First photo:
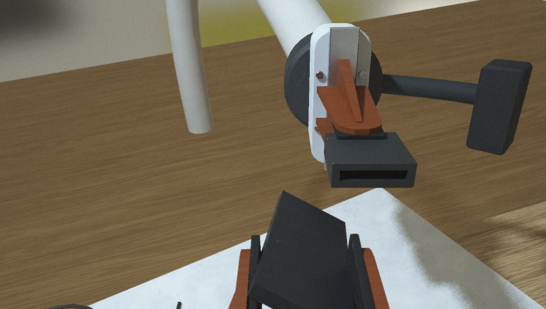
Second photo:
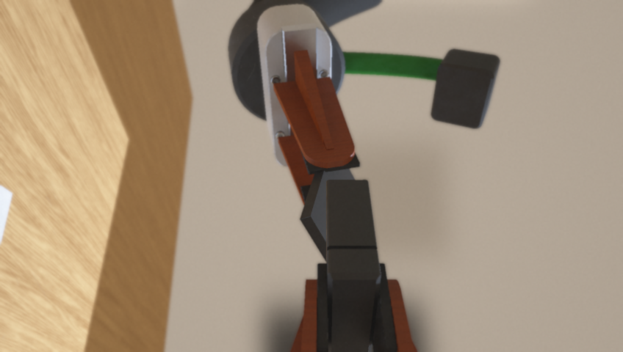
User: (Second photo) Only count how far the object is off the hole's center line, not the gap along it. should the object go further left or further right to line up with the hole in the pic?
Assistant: further right

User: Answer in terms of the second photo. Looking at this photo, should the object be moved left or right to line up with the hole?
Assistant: It should be moved right.

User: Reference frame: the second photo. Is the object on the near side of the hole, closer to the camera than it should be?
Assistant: No

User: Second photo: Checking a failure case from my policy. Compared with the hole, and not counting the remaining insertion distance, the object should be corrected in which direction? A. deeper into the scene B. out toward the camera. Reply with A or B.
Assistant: B

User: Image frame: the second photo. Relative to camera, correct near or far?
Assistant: Near

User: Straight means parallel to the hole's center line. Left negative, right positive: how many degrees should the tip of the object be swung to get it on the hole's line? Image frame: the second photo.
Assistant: 9.1°

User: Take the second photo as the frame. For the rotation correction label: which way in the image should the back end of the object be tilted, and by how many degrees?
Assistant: Left, 9.1°

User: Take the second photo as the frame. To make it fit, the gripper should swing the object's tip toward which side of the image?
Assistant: Right

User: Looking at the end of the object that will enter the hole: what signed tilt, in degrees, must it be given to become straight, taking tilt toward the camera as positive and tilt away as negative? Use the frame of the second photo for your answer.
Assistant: -6.1°

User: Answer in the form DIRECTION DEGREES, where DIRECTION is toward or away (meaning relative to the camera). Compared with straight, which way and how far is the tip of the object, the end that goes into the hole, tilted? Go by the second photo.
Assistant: toward 6.1
